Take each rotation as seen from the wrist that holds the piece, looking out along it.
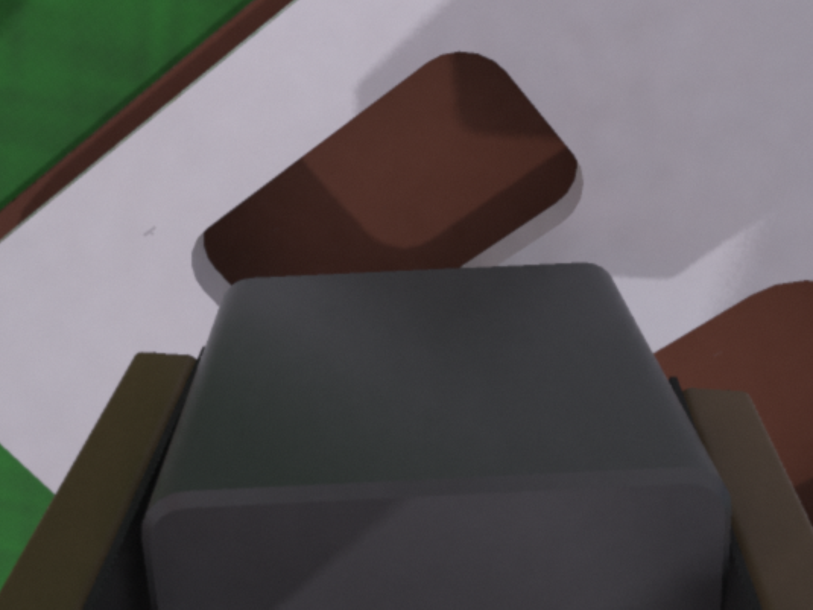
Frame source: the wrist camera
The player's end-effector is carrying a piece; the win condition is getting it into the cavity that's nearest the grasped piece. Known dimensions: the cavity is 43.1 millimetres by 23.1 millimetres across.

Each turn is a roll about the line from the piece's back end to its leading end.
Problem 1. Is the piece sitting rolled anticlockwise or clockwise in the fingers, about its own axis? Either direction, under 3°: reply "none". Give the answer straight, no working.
Anticlockwise
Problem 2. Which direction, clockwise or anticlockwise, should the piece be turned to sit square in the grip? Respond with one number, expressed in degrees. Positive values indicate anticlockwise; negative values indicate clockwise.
-4.1
